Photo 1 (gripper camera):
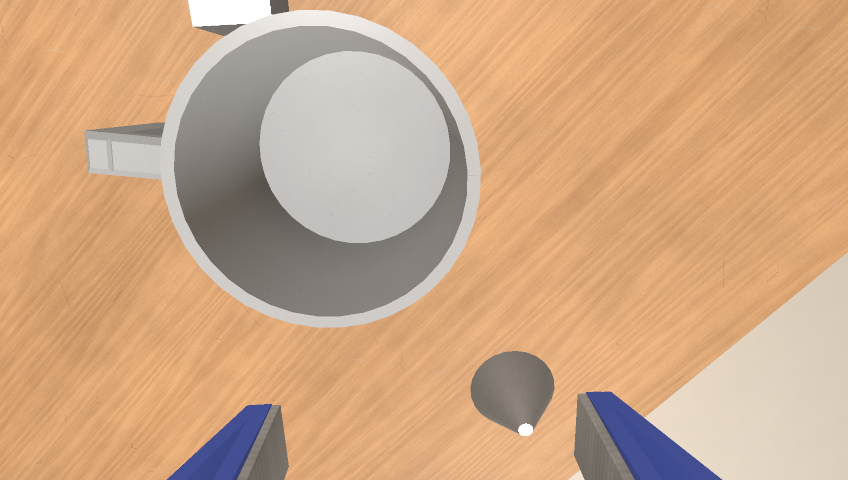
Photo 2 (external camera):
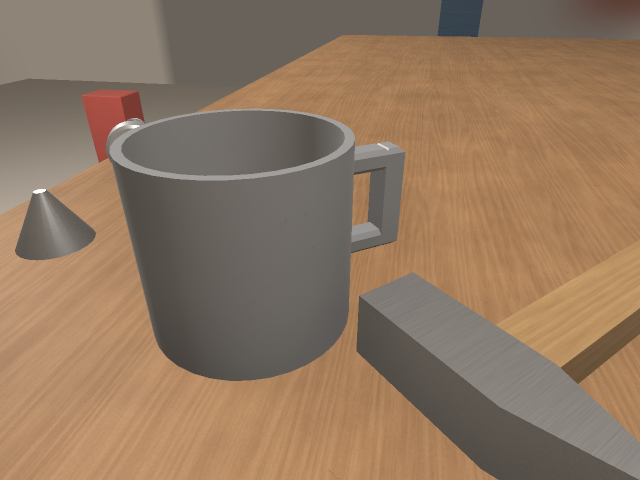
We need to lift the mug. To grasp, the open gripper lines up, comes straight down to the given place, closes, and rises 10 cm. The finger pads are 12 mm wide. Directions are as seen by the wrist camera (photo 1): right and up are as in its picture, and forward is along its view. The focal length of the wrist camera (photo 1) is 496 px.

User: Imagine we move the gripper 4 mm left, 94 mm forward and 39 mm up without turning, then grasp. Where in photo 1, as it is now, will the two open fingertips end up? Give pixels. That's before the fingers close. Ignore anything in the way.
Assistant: [347, 222] and [483, 217]

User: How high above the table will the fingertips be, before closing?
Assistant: 32 mm

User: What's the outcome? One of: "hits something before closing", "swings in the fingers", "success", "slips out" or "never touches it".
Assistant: success

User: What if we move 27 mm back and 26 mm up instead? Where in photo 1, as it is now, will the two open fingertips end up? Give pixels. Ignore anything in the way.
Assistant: [218, 297] and [647, 281]

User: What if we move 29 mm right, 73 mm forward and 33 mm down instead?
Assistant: [441, 448] and [596, 442]

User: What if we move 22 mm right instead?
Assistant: [414, 435] and [703, 424]
